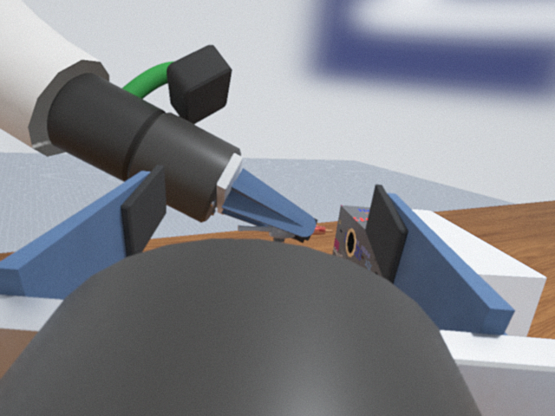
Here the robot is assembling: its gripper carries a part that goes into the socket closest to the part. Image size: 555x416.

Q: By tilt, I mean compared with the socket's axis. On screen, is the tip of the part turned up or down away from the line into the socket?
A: up
